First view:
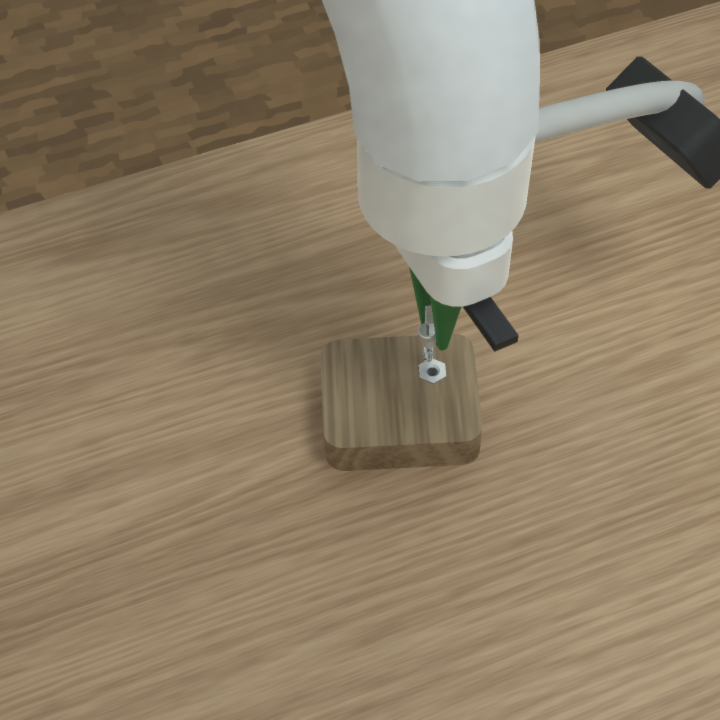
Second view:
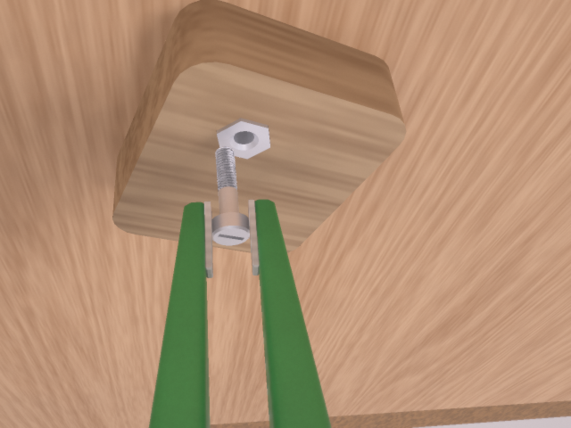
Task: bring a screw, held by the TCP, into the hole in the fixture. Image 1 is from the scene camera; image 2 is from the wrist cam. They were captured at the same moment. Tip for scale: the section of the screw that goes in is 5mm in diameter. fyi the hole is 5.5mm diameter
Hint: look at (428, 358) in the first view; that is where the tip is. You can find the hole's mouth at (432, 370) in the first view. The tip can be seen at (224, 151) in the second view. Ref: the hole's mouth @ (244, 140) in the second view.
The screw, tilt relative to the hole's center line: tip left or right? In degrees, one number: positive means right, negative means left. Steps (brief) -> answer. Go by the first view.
Tip at (428, 358)
20 mm back along its center line: (427, 336)
If it were straight, that would be at (428, 335)
The difference has a component of 1.0 px left
At about 2.01 px/mm, that's 1.0 / 2.01 = 0.5 mm
Its rear end leans asin(0.5 / 20) = 1° that way, so its tip points right
So: +1
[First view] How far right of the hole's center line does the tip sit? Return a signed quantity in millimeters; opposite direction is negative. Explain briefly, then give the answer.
Tip at (428, 358), hole at (432, 370)
Gap along the axis ≈ 3.7 mm
Pushed straight in, it lands at (428, 362)
Its miss has a component of 4.6 px left
Scale that way ≈ 1.96 px/mm
Offset = 4.6 / 1.96 = 2.3 mm
So: -2.3
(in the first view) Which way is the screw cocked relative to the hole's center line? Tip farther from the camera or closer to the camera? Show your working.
Tip at (428, 358)
20 mm back along its center line: (427, 336)
If it were straight, that would be at (428, 335)
The difference has a component of 1.1 px closer to the camera
At about 1.62 px/mm, that's 1.1 / 1.62 = 0.7 mm
Its rear end leans asin(0.7 / 20) = 2° that way, so its tip points farther from the camera
So: Farther
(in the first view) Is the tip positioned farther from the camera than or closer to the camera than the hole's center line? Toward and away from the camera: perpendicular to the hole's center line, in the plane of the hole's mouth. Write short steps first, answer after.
The first view: tip at (428, 358), hole at (432, 370)
The second view: tip at (224, 151), hole at (244, 140)
Let g be the gap along the axis, d the offset away from the first view's camera, and s the offset to the right in the first view
s ≈ -2.4 mm
In the first view it looks 6.0 mm out along the axis: 0.57 g + 0.82 d = 6.0
In the second view it looks 2.5 mm out along the axis: 0.76 g - 0.35 d - 0.54 s = 2.5
Solving: g = 3.8 mm, d = 4.7 mm
So: Farther
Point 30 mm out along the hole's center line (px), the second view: (251, 237)
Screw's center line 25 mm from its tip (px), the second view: (231, 235)
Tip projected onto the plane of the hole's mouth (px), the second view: (224, 140)
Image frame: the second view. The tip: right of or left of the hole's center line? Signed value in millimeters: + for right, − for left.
-5.3
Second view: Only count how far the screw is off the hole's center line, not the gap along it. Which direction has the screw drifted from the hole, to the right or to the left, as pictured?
It has drifted to the left.
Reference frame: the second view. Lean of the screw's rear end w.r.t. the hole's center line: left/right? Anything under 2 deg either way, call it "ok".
ok
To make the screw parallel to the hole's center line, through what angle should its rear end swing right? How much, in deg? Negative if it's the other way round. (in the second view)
-1
